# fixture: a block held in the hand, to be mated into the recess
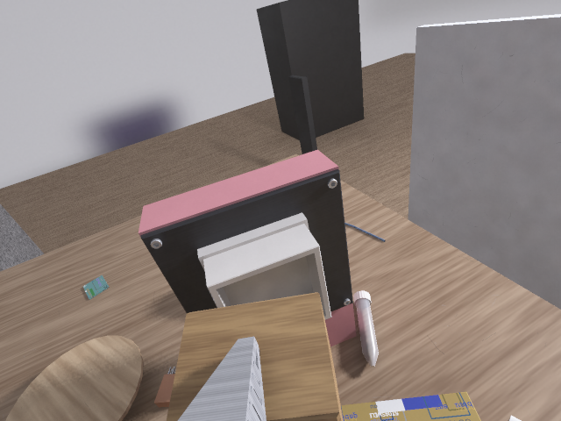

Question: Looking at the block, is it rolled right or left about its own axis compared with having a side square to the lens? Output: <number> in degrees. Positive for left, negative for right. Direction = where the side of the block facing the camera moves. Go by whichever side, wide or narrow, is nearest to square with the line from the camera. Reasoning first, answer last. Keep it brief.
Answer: Across its leading end, its midline runs from (212, 339) to (323, 323)
Square to the camera, that would run from (209, 333) to (323, 329)
So it's rolled about 13° left
Answer: 13

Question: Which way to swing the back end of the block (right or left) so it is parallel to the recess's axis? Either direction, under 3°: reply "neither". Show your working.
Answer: Leading end at (267, 331)
20 mm back along its center line: (268, 386)
If it were straight, that would be at (281, 378)
The difference has a component of 15.8 px left
At about 2.94 px/mm, that's 15.8 / 2.94 = 5.4 mm
Its back end leans asin(5.4 / 20) = 16° that way, so its leading end points right
Answer: right

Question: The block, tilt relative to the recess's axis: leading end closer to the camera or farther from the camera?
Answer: closer

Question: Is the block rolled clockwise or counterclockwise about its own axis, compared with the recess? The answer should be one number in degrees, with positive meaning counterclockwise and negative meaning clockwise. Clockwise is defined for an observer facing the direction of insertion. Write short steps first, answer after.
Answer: Across its leading end, its midline runs from (212, 339) to (323, 323)
Matched to the recess, that would run from (212, 338) to (323, 323)
So it's rolled about 1° counterclockwise
Answer: 1

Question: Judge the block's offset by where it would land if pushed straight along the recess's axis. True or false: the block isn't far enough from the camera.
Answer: True

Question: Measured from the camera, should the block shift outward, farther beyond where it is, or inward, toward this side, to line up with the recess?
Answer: Outward

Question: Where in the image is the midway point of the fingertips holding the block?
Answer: (273, 397)

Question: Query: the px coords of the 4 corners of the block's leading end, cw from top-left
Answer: (190, 312), (316, 292), (328, 346), (230, 360)

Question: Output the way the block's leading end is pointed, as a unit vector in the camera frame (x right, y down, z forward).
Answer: [-0.05, -0.69, 0.72]

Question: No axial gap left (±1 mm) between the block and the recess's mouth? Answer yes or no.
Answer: no

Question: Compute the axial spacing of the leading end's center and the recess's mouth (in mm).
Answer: 29.1 mm

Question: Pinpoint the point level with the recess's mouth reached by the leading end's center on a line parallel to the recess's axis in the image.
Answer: (251, 282)

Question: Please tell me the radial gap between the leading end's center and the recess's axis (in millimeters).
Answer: 22.5 mm
